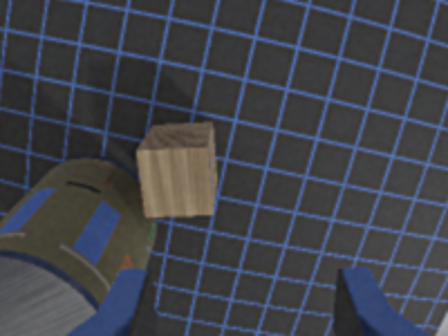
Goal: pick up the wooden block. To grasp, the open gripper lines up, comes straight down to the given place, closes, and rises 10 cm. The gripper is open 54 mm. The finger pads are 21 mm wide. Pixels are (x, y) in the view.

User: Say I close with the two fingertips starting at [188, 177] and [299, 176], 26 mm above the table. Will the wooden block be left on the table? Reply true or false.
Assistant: true
